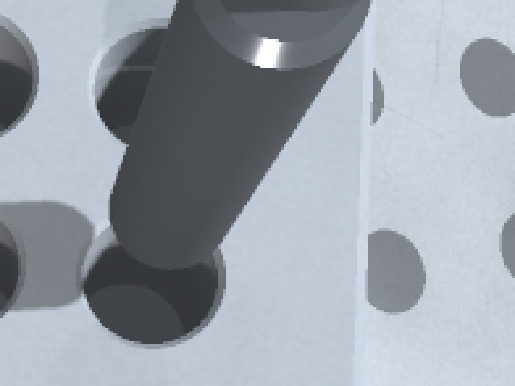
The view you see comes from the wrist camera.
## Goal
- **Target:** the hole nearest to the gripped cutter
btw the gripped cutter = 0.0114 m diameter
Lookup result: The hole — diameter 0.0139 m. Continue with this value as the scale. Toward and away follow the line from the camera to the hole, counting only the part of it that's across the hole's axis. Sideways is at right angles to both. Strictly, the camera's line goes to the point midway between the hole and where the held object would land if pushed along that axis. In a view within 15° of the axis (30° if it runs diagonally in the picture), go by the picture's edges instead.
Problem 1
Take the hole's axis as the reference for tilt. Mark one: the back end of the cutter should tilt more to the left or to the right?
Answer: left
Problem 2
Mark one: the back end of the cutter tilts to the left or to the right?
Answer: right
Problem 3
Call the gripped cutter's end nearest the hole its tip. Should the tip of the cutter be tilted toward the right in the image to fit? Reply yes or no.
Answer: yes
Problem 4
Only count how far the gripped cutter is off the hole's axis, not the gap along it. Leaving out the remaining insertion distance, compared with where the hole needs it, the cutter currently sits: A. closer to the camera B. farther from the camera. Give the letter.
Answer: B
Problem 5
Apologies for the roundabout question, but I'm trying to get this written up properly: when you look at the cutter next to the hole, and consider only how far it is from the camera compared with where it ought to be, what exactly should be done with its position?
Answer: Move it closer to the camera
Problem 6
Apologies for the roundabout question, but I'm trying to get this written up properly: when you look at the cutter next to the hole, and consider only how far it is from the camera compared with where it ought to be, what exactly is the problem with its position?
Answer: It's too far from the camera
